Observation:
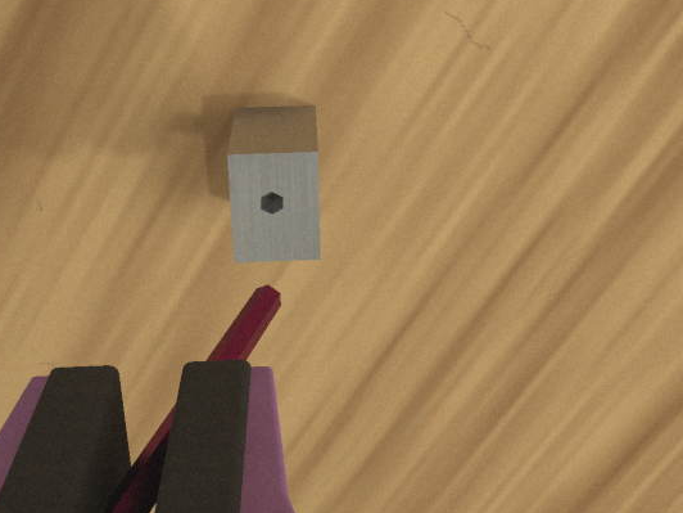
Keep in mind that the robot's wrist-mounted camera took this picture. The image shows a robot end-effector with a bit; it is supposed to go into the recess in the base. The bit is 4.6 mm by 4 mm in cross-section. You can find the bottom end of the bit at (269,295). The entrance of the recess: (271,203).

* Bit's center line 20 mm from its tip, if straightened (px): (264,389)

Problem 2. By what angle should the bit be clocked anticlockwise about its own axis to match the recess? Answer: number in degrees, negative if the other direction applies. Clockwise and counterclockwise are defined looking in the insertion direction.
0
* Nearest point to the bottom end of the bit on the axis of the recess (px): (266,295)
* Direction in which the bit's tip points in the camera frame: [0.32, -0.33, 0.89]

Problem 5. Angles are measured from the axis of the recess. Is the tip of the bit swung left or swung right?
It's swung right.
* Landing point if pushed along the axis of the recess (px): (274,203)

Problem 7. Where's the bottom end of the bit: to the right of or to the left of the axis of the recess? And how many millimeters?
Right, 0.5 mm
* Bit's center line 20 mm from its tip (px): (209,385)

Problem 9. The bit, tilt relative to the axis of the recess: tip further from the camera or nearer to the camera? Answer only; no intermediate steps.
Nearer

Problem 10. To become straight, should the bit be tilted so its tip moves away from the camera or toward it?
It should be tilted so its tip moves away from the camera.

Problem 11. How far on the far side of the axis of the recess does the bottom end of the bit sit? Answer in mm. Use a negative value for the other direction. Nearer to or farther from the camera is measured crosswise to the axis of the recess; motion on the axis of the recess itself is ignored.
0.1
